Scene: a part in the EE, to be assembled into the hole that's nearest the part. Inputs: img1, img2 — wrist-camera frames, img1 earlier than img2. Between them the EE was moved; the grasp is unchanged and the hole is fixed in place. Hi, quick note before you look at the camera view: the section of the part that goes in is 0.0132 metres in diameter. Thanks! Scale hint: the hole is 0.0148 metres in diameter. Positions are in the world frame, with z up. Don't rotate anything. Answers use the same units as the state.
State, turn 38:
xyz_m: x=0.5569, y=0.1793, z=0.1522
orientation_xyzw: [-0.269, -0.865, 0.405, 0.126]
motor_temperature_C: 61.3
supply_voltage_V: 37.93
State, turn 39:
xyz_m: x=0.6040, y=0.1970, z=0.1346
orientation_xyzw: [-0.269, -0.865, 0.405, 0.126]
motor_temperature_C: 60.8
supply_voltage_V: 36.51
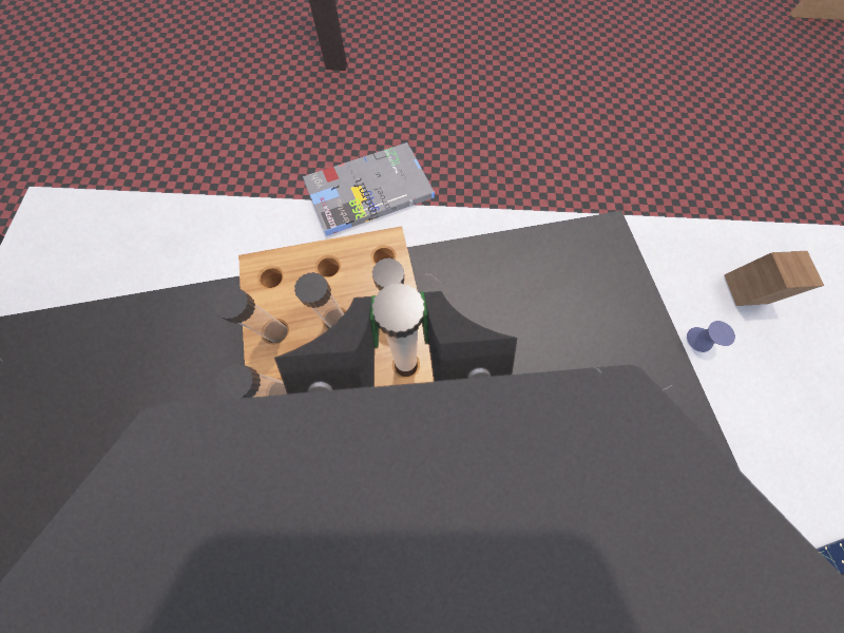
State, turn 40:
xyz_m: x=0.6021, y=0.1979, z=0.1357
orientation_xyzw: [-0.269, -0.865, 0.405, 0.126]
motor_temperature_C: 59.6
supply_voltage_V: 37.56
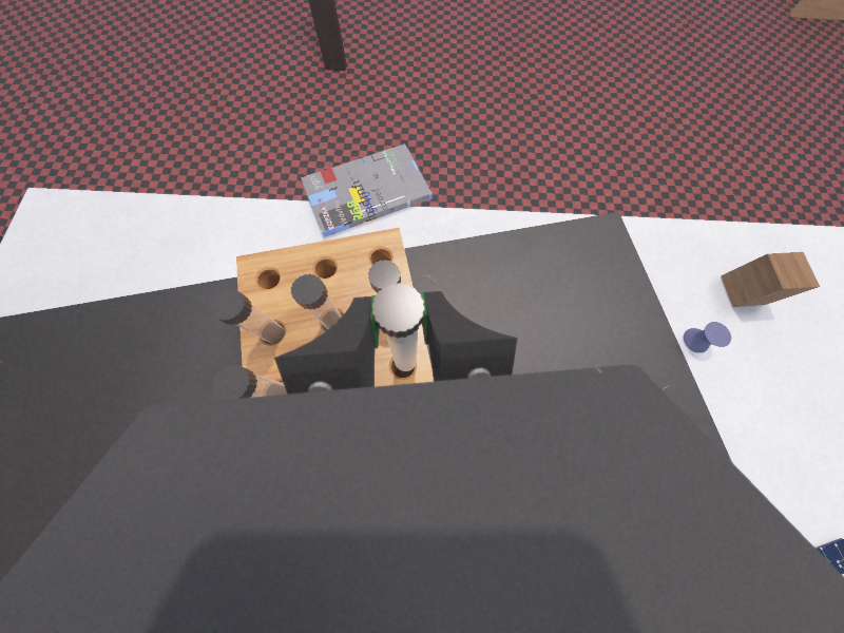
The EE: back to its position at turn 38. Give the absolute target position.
x=0.5569, y=0.1793, z=0.1522
